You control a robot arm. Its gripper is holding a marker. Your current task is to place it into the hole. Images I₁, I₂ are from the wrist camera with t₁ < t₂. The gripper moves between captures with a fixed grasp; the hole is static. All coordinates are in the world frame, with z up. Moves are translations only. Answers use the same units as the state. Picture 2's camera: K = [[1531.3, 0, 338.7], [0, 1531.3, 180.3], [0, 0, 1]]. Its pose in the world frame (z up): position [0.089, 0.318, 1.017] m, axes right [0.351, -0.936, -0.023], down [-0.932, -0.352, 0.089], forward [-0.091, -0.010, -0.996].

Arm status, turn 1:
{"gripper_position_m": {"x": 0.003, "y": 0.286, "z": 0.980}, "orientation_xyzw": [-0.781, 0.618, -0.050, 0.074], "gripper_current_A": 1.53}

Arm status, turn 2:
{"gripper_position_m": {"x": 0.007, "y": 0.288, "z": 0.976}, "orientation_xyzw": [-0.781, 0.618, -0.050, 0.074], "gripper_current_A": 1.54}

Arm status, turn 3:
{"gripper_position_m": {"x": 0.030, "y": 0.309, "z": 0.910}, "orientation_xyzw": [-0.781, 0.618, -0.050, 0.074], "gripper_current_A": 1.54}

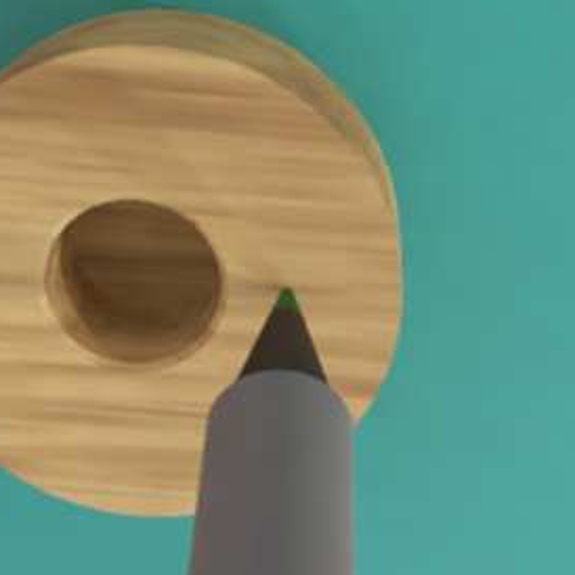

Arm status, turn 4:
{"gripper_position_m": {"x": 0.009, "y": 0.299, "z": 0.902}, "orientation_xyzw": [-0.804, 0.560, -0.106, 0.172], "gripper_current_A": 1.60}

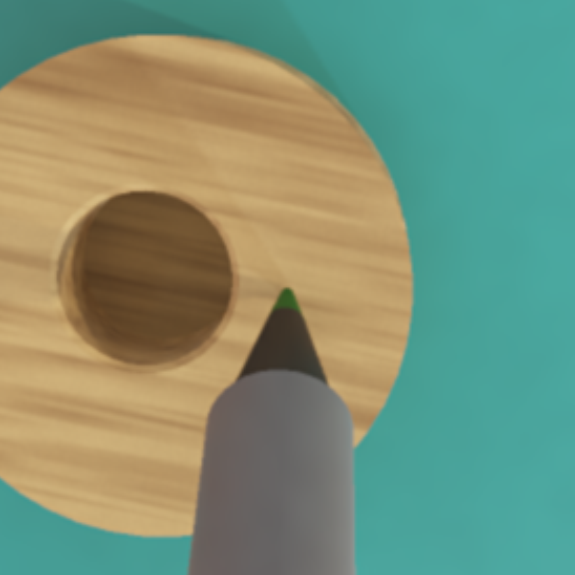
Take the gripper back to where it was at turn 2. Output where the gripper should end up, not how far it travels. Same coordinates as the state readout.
{"x": 0.007, "y": 0.288, "z": 0.976}

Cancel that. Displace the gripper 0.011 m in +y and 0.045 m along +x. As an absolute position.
{"x": 0.054, "y": 0.310, "z": 0.902}
